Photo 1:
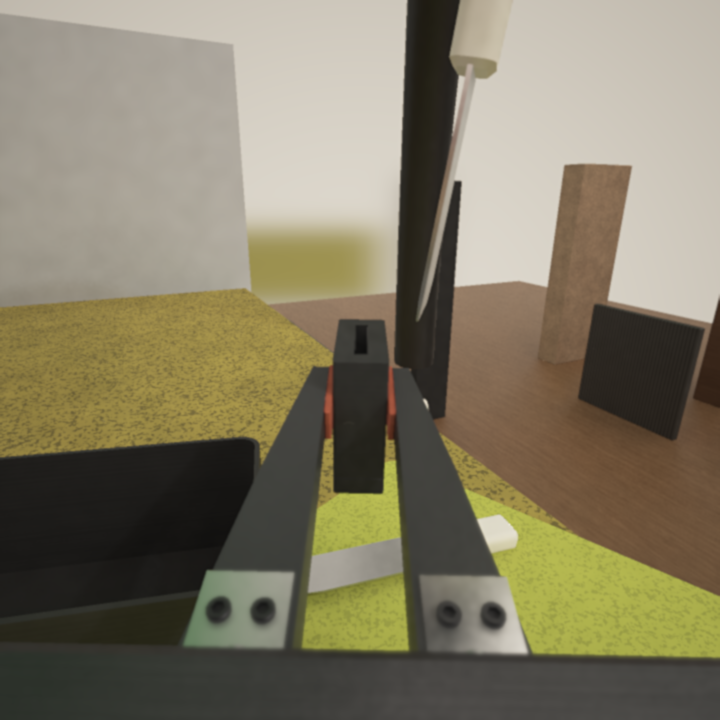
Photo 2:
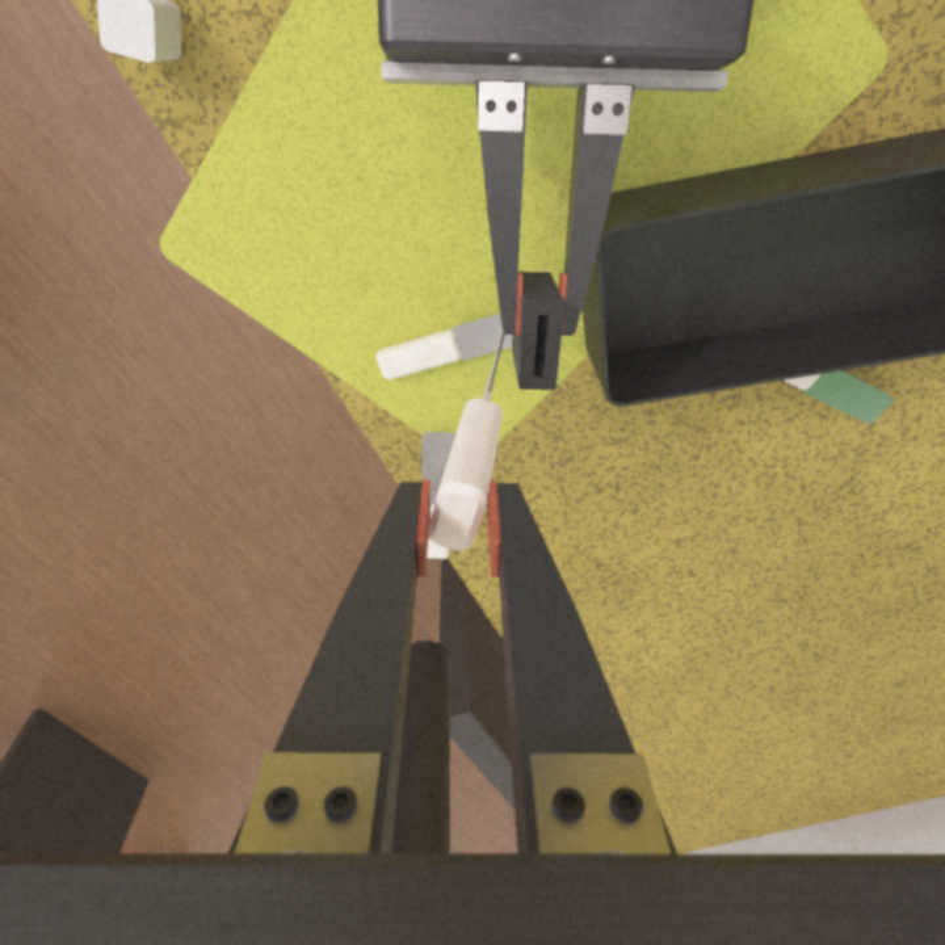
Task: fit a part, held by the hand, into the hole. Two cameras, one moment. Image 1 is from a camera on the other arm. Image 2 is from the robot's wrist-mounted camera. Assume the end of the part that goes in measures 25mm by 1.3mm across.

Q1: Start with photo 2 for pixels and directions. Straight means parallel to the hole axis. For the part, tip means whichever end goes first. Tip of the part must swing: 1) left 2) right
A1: 1
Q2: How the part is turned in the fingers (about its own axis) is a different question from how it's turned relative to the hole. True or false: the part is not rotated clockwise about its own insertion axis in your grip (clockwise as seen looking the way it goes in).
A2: False
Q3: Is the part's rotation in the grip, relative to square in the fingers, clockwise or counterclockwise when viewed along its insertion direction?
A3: Clockwise
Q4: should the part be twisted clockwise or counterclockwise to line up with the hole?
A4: counterclockwise
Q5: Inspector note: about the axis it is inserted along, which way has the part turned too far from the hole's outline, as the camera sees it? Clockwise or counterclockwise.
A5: clockwise
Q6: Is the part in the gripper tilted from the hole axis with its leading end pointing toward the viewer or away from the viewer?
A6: away
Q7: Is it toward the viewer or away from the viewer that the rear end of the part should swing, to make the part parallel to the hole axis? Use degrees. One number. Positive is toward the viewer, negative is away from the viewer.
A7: -3.1
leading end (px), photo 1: (421, 311)
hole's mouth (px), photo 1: (361, 338)
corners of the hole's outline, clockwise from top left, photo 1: (355, 324), (367, 325), (368, 354), (353, 354)
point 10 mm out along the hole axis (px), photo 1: (362, 310)
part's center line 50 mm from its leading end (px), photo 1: (456, 148)
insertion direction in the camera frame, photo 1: [-0.02, 0.92, 0.40]
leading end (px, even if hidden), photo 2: (496, 355)
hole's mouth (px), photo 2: (540, 346)
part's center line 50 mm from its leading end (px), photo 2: (484, 402)
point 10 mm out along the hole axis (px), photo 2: (543, 355)
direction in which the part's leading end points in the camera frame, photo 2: [0.12, -0.50, 0.86]
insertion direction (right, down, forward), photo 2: [-0.01, -0.52, 0.85]
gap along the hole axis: 10 mm
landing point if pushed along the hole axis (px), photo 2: (495, 347)
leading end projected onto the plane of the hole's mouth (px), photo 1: (419, 339)
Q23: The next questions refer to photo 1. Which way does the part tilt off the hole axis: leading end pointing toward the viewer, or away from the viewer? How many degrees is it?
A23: away, 0.7 degrees
